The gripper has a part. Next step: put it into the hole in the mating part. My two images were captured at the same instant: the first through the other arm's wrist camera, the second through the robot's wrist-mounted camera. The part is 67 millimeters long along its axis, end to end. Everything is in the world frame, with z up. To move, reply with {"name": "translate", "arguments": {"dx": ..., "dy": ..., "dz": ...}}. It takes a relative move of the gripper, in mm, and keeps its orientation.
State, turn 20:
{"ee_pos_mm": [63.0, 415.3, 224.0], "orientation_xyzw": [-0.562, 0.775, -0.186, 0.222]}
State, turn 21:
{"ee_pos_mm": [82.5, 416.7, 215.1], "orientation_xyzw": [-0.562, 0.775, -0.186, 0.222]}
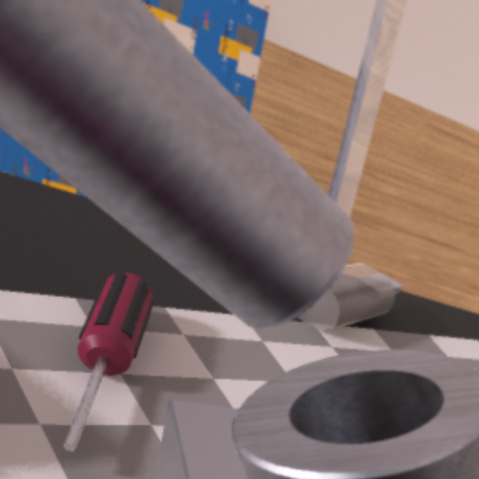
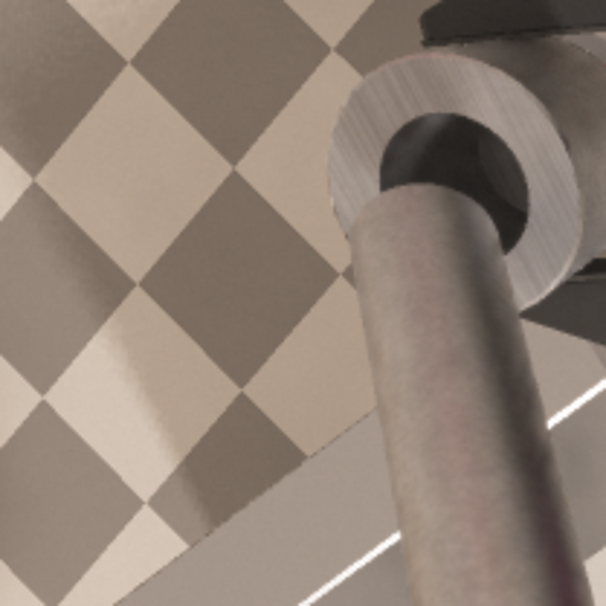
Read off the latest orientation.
[-0.562, 0.775, -0.186, 0.222]
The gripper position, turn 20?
[63.0, 415.3, 224.0]
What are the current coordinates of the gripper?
[82.5, 416.7, 215.1]
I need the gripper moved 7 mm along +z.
{"name": "translate", "arguments": {"dx": 0.0, "dy": 0.0, "dz": 7.0}}
